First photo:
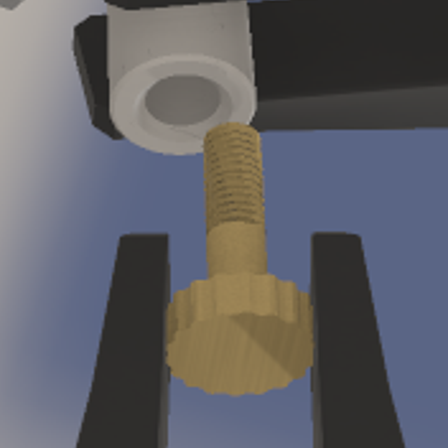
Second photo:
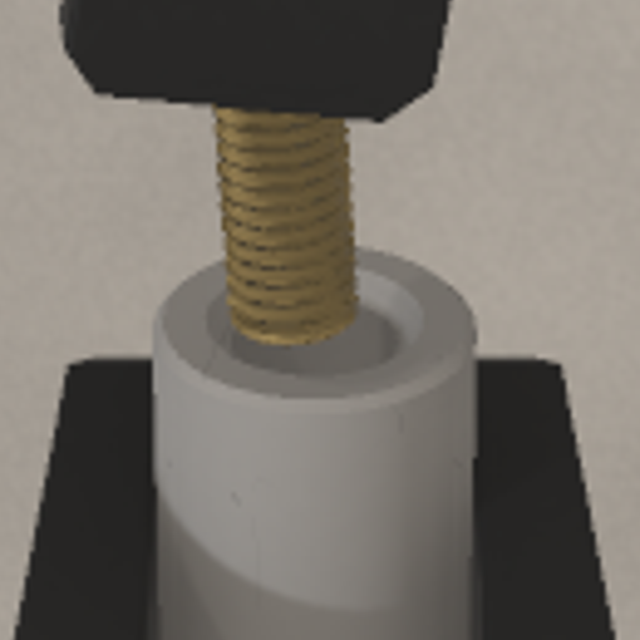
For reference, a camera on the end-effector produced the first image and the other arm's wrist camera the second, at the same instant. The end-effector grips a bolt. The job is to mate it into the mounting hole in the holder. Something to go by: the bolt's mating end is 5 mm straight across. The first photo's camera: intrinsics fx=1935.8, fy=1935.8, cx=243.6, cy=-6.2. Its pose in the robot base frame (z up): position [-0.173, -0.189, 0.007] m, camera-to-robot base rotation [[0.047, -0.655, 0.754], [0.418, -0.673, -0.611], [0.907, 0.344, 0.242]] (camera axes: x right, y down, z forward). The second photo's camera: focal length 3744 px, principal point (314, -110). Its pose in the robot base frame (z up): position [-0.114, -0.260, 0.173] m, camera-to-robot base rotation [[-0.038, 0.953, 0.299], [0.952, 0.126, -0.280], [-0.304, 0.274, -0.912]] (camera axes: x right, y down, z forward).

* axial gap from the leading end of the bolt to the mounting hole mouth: 2.6 mm
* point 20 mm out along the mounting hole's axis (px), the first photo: (194, 298)
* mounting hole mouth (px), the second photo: (314, 318)
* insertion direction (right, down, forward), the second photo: [0.00, 0.91, 0.41]
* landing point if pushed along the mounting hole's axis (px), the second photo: (294, 374)
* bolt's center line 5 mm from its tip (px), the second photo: (285, 197)
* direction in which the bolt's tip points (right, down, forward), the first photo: [-0.04, -0.73, 0.68]
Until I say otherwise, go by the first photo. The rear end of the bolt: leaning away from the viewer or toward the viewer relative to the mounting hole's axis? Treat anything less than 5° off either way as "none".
none
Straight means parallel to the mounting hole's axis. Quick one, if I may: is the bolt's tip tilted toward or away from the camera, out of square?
Toward
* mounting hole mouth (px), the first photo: (183, 109)
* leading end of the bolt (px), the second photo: (294, 315)
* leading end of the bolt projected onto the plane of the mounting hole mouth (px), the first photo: (230, 116)
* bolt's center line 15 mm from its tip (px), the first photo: (238, 286)
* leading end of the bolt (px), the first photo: (231, 139)
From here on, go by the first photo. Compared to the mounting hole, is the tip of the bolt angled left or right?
Right.
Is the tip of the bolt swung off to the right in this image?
Yes.
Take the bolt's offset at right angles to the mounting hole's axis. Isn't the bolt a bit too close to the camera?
No
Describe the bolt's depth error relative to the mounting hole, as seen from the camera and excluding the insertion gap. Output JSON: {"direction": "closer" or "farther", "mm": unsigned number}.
{"direction": "farther", "mm": 1.4}
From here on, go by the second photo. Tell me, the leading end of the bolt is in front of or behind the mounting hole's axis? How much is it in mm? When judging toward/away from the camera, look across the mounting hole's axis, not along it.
4.1 mm in front
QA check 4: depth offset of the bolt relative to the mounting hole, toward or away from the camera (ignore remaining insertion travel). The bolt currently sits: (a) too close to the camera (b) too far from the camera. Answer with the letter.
a
